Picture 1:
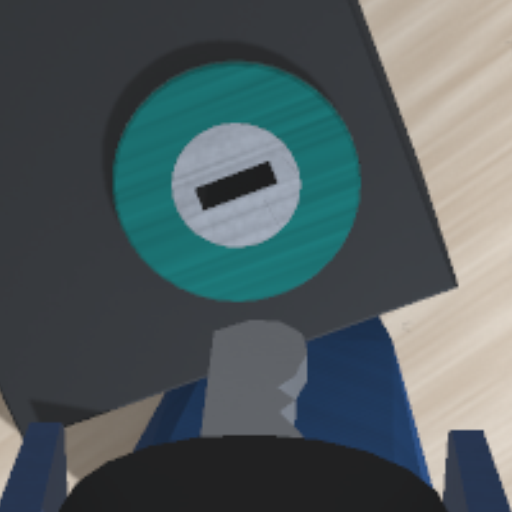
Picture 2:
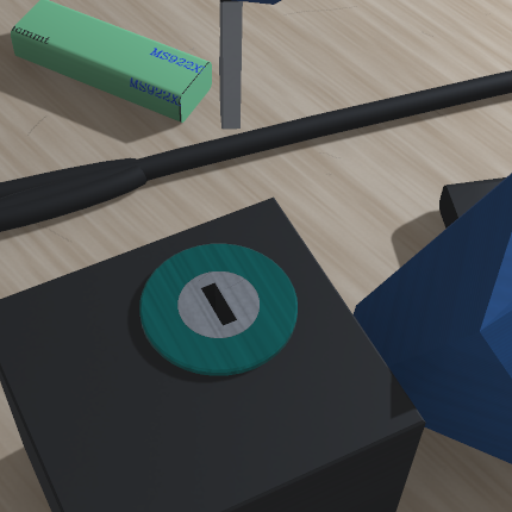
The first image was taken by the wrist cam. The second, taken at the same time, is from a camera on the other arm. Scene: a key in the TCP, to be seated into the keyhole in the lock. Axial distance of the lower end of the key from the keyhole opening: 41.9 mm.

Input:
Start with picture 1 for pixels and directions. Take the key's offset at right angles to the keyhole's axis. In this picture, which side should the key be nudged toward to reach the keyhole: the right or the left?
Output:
It should be nudged toward the left.
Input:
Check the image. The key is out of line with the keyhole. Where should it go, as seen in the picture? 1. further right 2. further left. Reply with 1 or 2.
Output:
2
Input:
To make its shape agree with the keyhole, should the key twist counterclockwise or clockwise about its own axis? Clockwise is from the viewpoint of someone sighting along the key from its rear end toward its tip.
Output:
Counterclockwise
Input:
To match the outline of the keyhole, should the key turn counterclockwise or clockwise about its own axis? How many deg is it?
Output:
Counterclockwise, 22°
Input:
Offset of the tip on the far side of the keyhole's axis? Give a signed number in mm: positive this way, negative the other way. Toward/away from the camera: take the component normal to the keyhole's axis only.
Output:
2.0
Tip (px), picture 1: (263, 333)
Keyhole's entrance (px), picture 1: (236, 185)
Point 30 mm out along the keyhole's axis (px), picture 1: (228, 268)
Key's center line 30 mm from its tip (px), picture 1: (257, 479)
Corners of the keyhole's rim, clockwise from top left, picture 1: (194, 188), (269, 160), (278, 183), (203, 210)
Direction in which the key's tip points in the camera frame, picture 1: [0.04, -0.30, 0.95]
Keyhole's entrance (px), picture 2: (218, 304)
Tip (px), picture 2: (229, 121)
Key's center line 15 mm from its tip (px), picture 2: (229, 42)
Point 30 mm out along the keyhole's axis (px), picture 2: (217, 193)
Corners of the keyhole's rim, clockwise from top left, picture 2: (200, 288), (214, 282), (237, 320), (222, 325)
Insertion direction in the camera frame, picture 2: [-0.01, 0.55, 0.84]
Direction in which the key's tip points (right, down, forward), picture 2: [-0.01, 0.54, 0.84]
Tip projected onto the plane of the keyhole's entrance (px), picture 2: (229, 287)
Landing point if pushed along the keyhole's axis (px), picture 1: (266, 204)
